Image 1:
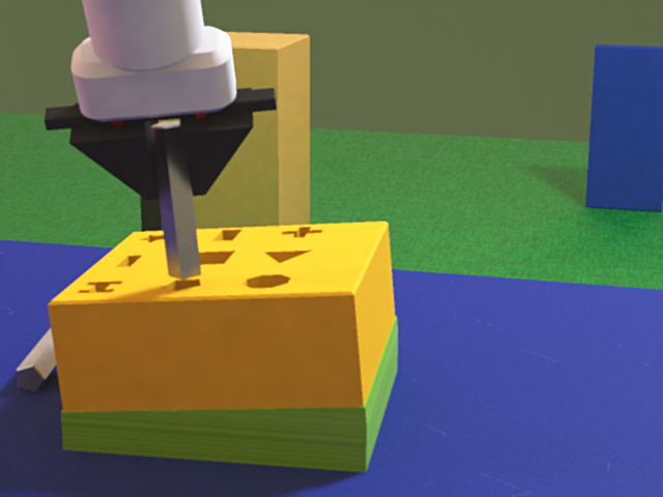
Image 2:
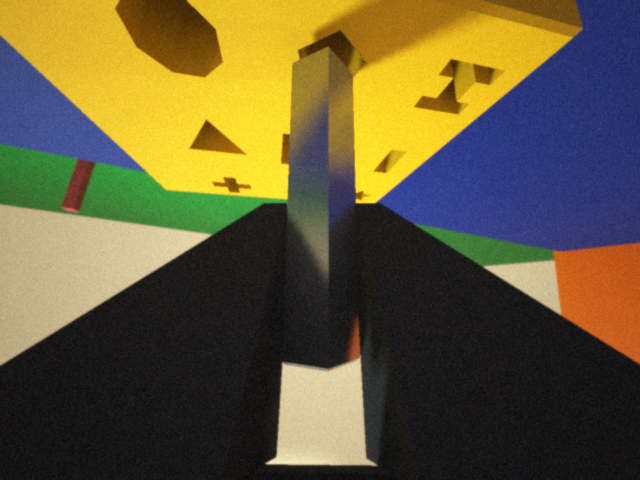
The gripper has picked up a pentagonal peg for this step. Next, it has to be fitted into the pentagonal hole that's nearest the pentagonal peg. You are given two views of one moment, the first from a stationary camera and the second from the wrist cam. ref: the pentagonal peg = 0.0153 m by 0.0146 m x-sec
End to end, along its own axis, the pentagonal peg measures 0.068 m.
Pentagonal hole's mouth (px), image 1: (182, 284)
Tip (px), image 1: (186, 274)
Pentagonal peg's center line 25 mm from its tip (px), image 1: (180, 220)
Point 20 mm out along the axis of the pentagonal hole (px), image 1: (177, 241)
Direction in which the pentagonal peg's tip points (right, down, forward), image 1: [0.08, 0.96, 0.26]
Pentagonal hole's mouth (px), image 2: (330, 67)
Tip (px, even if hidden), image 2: (321, 75)
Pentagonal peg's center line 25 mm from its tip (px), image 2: (320, 163)
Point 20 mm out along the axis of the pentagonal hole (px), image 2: (331, 132)
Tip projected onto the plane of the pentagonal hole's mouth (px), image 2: (321, 59)
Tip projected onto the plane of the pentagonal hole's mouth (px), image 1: (187, 285)
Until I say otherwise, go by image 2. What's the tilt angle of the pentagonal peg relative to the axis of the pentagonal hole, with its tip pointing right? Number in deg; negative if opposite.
0
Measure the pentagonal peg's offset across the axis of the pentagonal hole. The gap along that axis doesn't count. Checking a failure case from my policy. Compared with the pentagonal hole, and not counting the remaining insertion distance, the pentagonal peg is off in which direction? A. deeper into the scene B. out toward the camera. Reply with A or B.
B
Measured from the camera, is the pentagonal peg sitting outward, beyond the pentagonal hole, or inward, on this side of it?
Inward
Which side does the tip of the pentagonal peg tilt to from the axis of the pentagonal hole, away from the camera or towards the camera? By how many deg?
0°
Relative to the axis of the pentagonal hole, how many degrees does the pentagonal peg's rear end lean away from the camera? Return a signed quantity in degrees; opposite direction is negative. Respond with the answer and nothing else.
0
